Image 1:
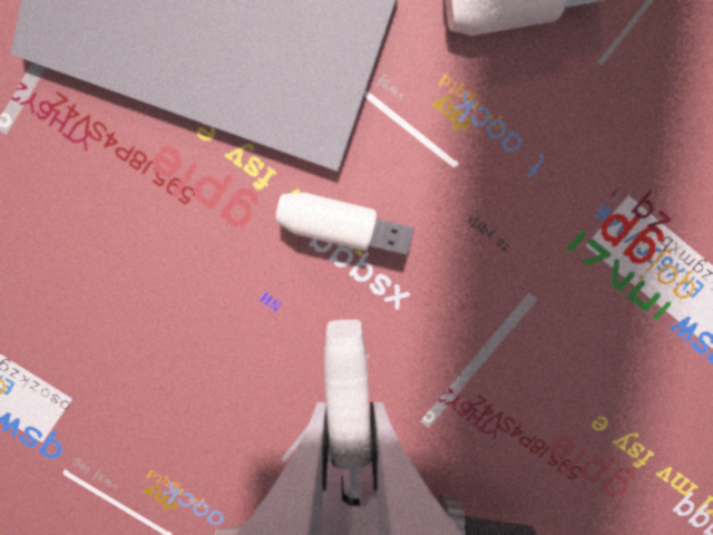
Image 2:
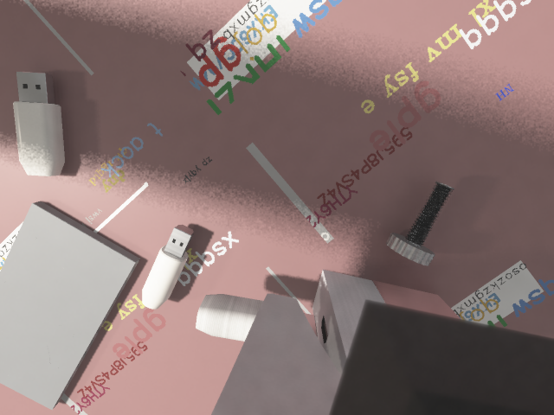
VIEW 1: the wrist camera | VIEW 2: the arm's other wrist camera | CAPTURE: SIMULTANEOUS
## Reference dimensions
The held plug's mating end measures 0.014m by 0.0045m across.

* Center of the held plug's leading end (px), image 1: (352, 481)
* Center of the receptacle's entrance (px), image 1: (350, 487)
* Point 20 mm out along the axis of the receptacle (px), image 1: (350, 420)
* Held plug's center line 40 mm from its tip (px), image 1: (344, 339)
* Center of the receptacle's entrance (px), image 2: (324, 330)
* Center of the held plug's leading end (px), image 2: (315, 330)
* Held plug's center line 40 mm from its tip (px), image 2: (208, 312)
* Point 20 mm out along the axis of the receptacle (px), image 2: (272, 318)
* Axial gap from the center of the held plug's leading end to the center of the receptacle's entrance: 0.4 cm
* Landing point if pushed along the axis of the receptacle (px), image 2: (325, 332)
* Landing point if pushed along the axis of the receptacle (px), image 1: (352, 494)
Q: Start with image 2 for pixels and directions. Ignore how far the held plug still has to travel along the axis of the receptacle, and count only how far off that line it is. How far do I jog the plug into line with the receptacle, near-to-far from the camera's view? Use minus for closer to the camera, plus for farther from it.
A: +3 mm
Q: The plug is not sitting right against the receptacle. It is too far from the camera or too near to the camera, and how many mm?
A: Too near to the camera, by 3 mm.
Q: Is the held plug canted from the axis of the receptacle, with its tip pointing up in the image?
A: Yes
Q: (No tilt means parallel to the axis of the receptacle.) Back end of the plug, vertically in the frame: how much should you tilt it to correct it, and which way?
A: 3°, up
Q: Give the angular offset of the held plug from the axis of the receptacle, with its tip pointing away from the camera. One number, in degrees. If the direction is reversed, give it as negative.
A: -1
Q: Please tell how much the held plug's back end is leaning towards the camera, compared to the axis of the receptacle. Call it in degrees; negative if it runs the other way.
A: -1
